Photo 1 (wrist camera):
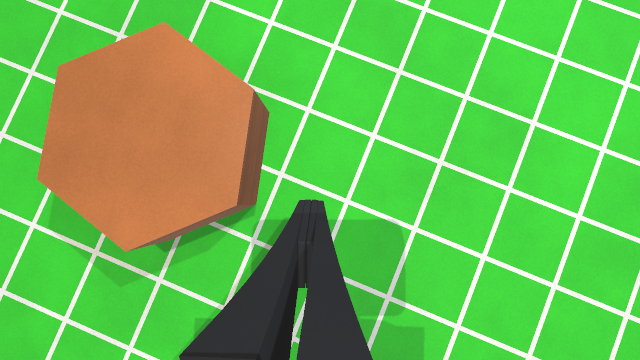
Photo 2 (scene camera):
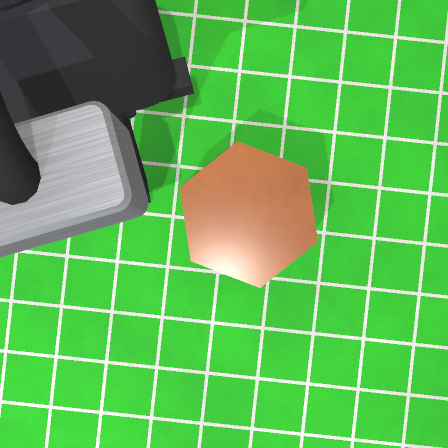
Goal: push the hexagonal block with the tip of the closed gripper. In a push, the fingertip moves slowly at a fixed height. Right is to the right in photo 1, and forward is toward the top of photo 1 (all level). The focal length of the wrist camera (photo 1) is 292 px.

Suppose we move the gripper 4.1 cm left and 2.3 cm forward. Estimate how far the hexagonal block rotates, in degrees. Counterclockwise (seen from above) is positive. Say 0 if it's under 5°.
0
